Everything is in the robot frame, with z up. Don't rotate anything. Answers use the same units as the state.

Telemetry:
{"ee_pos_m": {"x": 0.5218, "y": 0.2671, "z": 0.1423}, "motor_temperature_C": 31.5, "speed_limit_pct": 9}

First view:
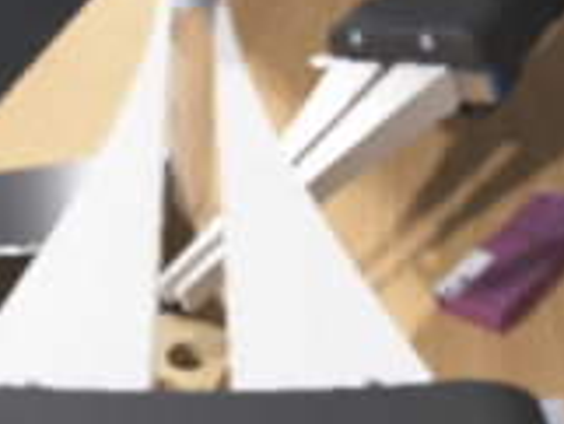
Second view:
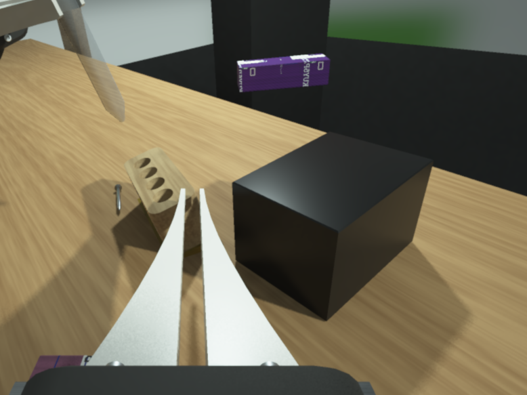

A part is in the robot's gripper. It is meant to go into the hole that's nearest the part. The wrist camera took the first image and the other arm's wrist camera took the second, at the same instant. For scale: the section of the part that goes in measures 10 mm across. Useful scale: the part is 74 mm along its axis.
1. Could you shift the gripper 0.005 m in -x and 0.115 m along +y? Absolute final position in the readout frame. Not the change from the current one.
{"x": 0.5168, "y": 0.3821, "z": 0.1423}

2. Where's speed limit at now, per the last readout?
9%
